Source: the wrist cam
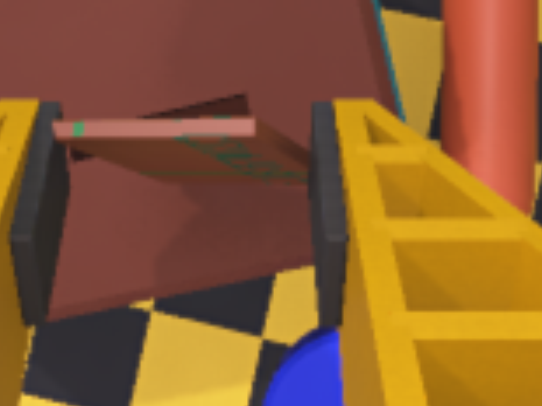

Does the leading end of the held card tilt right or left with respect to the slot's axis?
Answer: right
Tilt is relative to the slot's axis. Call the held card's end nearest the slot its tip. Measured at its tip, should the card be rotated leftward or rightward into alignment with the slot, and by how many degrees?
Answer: Leftward, 13.8°
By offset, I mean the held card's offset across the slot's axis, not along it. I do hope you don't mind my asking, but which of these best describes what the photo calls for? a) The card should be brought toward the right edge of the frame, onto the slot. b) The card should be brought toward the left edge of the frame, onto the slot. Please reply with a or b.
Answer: b
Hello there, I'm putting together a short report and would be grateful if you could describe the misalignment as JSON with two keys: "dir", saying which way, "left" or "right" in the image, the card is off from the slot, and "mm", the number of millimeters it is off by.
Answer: {"dir": "right", "mm": 13.3}
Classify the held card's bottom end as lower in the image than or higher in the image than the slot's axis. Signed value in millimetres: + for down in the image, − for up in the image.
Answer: 6.3
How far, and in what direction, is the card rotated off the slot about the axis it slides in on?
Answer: 13.1 degrees clockwise
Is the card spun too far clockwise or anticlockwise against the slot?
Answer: clockwise
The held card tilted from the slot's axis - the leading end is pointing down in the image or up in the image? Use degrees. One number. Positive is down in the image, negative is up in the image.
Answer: 12.7
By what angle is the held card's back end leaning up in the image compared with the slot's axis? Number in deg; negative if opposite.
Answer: 12.7
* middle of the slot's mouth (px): x=158, y=128
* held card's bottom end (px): x=249, y=176
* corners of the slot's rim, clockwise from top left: x=65, y=134, x=245, y=92, x=252, y=122, x=72, y=162
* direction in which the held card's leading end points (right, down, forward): [0.35, 0.22, 0.91]
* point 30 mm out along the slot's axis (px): x=108, y=133
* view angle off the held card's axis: 21.9 degrees
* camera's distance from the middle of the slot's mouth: 15.6 cm
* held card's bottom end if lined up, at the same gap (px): x=150, y=129
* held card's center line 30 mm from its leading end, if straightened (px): x=220, y=194
